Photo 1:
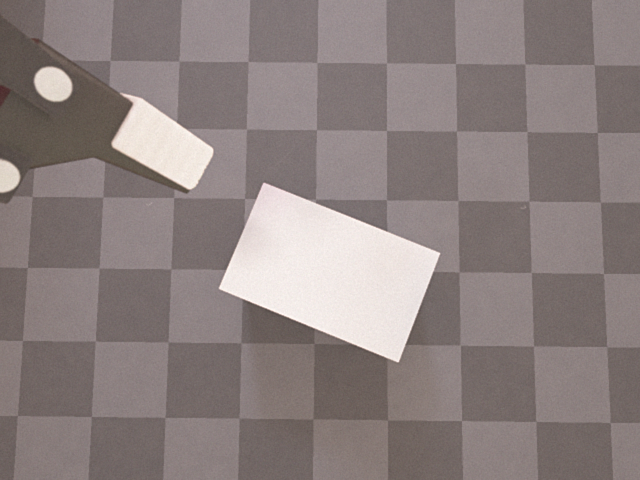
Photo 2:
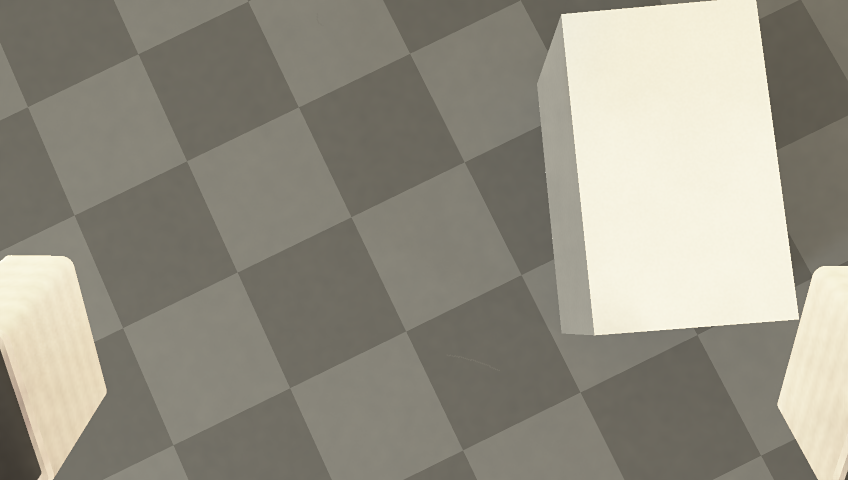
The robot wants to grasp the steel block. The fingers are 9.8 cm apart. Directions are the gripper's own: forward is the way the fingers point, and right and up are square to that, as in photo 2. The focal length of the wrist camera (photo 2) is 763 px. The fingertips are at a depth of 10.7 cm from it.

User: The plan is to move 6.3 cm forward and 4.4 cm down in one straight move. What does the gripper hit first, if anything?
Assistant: Nothing

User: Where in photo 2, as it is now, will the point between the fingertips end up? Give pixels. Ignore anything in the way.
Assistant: (443, 331)

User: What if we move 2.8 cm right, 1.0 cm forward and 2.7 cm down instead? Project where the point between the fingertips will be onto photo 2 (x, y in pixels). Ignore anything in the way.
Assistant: (604, 433)

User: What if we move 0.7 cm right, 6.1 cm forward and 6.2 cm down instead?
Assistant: (469, 397)

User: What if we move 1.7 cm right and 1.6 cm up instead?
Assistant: (565, 235)

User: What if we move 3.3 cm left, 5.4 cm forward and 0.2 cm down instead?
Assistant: (280, 185)

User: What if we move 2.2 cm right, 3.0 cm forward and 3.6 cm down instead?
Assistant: (555, 396)

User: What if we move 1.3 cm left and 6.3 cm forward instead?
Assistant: (383, 160)
